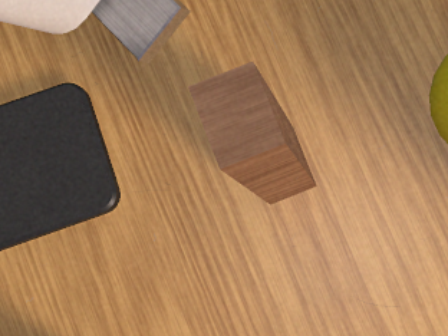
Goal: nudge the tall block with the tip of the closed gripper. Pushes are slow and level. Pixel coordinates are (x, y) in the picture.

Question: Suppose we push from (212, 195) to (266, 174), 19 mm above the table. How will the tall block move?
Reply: It slides, and turns counterclockwise by about 20° (seen from above).
